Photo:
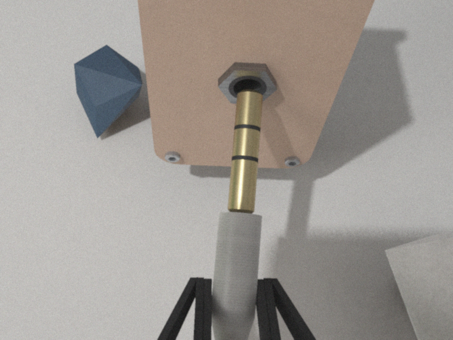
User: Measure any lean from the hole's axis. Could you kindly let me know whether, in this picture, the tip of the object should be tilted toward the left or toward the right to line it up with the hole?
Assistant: The tip should be tilted toward the left.
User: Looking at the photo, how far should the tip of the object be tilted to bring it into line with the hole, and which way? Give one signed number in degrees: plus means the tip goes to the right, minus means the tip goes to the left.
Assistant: -6°
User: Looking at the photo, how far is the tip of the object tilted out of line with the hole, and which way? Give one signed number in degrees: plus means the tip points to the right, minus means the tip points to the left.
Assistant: 6°
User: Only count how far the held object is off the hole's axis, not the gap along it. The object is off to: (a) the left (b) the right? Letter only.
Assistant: b
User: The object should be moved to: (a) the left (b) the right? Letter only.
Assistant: a
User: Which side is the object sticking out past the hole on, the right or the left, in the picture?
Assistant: right
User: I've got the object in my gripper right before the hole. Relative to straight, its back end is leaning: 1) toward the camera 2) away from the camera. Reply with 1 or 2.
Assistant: 2
